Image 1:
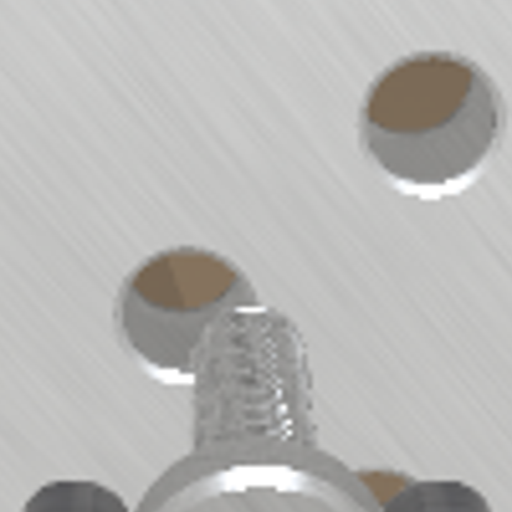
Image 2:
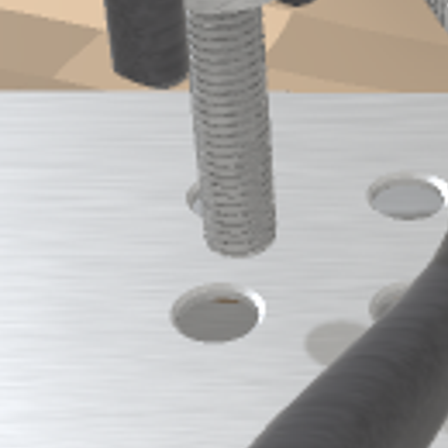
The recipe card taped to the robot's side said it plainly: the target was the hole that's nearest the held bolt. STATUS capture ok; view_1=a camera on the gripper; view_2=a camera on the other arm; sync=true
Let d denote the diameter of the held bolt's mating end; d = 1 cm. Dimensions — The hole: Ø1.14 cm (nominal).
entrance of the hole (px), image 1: (186, 316)
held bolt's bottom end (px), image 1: (249, 357)
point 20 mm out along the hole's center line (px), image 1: (192, 397)
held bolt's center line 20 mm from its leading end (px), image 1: (253, 446)
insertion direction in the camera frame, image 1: [-0.03, -0.40, 0.92]
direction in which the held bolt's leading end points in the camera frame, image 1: [0.00, -0.40, 0.92]
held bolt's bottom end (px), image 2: (241, 237)
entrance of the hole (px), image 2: (217, 312)
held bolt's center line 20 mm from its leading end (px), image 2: (231, 117)
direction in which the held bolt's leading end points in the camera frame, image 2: [-0.05, 0.80, 0.59]
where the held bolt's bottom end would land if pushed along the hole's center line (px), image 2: (244, 294)
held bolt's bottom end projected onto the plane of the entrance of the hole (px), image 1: (244, 317)
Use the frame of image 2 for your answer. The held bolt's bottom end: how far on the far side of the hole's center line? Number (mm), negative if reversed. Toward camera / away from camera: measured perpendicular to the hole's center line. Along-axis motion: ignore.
3.5
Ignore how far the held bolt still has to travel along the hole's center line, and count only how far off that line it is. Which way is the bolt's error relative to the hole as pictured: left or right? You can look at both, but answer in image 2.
Right
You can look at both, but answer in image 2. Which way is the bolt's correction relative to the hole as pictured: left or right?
Left
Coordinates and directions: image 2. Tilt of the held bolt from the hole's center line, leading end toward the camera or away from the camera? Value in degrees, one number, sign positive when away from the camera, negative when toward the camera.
1
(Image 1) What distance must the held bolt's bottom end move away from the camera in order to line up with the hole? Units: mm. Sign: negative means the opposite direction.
-0.7
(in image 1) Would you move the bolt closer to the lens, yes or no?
Yes
